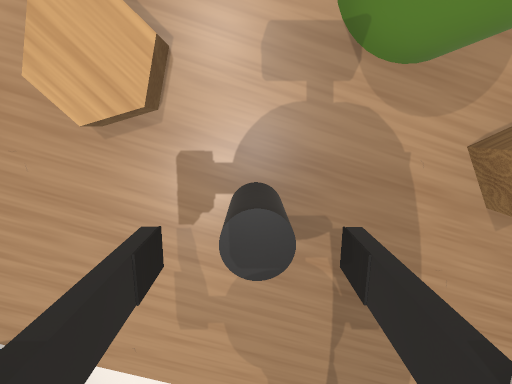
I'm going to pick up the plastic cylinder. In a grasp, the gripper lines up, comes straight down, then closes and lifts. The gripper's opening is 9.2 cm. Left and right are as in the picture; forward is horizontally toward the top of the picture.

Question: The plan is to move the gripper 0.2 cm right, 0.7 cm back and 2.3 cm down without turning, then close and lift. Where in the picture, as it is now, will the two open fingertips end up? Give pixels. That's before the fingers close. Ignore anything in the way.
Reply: (178, 242) and (332, 242)

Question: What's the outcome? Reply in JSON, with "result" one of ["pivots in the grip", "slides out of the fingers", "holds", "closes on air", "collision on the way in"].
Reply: {"result": "holds"}
